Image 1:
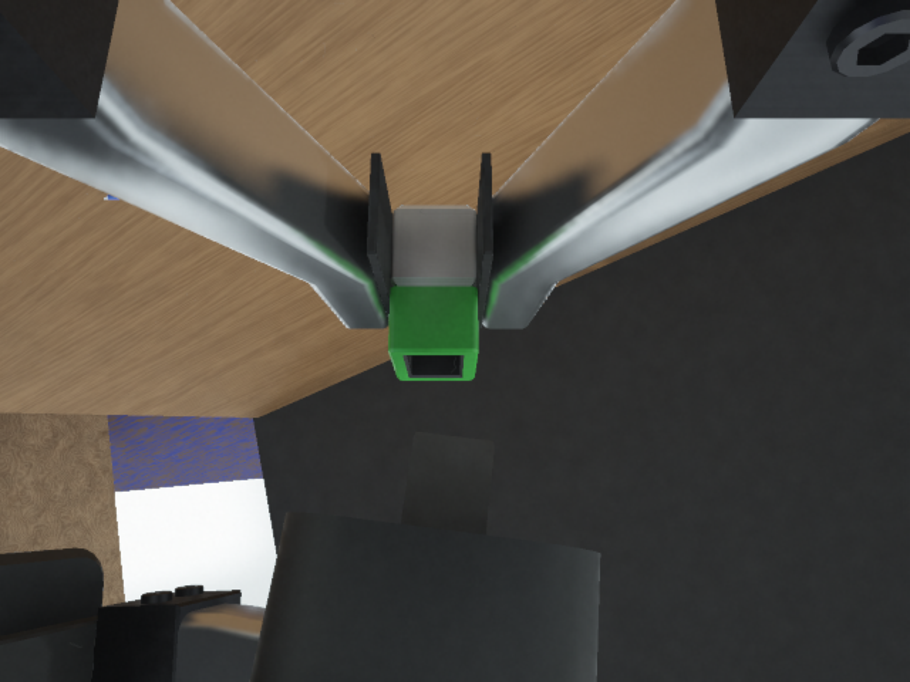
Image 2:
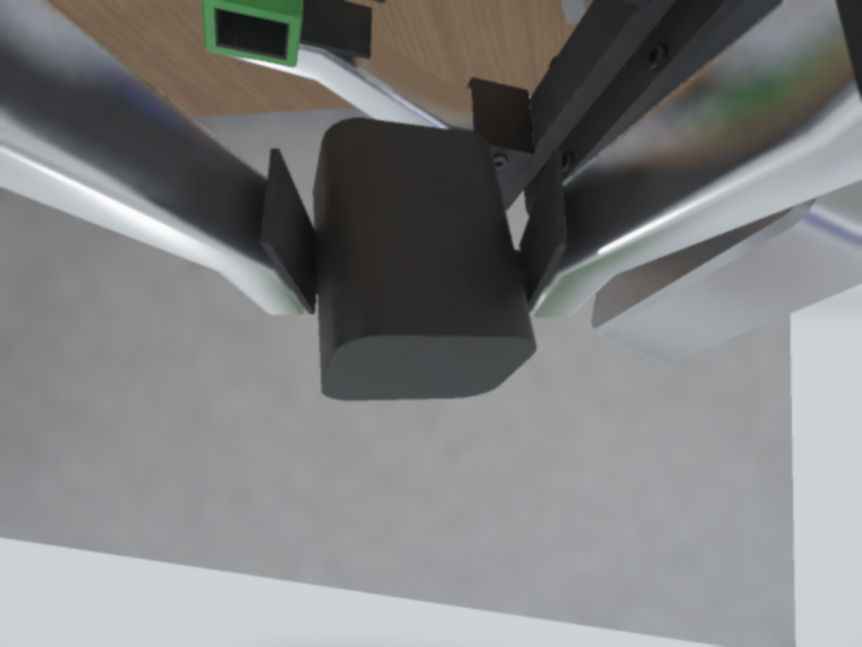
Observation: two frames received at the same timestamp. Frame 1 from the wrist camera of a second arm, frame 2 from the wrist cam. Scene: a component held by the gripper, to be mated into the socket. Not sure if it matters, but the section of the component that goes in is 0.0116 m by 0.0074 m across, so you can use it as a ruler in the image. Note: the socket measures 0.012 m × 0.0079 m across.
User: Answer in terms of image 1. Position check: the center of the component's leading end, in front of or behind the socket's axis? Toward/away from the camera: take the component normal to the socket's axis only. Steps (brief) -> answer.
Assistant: Image 1: leading end at (454, 447), socket at (434, 367)
Image 2: leading end at (395, 140), socket at (252, 35)
Let g be the gap along the axis, d the offset away from image 1's camera, and s the offset to the right in image 1
s ≈ 2.4 mm
In image 1 it looks 8.0 mm out along the axis: 0.96 g + 0.27 d = 8.0
In image 2 it looks 27.6 mm across the axis (right is positive): -1.0 d + 0.04 s = 27.6
Solving: g = 16.1 mm, d = -27.5 mm
Answer: In front

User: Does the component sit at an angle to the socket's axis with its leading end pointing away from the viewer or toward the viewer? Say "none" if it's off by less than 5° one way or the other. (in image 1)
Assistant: none

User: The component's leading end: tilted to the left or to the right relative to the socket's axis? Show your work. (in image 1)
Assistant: Leading end at (454, 447)
10 mm back along its center line: (441, 552)
If it were straight, that would be at (454, 553)
The difference has a component of 13.0 px to the left
At about 10.54 px/mm, that's 13.0 / 10.54 = 1.2 mm
Its tail end leans asin(1.2 / 10) = 7° that way, so its leading end points to the right
Answer: Right

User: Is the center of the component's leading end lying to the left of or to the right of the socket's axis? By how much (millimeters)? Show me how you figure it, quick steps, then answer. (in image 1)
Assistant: Leading end at (454, 447), socket at (434, 367)
Gap along the axis ≈ 16.0 mm
Pushed straight in, it lands at (453, 300)
Its miss has a component of 18.3 px to the right
Scale that way ≈ 7.64 px/mm
Offset = 18.3 / 7.64 = 2.4 mm
Answer: Right, 2.4 mm

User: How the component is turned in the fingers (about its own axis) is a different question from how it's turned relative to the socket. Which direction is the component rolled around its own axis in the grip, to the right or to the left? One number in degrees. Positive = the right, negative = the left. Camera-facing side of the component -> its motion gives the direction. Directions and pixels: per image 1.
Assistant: 17

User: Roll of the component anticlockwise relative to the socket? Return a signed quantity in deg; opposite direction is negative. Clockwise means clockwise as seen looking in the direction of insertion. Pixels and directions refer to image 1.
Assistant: 0

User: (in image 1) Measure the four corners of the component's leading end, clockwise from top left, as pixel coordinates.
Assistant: (416, 431), (492, 441), (485, 461), (421, 453)

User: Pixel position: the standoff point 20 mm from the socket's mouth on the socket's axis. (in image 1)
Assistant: (433, 503)

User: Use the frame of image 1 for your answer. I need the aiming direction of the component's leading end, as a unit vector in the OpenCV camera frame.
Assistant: [0.12, -0.92, 0.36]

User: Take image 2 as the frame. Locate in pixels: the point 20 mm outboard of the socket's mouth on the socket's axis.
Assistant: (243, 123)

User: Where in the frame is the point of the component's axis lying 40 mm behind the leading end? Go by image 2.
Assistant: (420, 326)

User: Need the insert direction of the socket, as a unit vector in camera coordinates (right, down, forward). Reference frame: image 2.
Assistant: [-0.04, -0.94, 0.35]

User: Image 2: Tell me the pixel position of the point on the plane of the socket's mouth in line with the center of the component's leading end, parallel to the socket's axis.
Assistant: (394, 75)

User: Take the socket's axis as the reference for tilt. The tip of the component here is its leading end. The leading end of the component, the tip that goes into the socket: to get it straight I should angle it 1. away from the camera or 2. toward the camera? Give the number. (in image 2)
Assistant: 2

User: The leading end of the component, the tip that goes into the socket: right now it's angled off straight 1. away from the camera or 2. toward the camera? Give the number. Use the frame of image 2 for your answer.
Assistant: 1

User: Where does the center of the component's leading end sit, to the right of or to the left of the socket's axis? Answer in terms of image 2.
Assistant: Right

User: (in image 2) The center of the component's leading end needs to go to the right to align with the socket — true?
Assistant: No

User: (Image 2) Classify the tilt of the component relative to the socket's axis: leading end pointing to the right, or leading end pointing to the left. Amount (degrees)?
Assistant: Left, 4°

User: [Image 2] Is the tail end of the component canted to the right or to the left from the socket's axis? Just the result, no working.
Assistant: Right
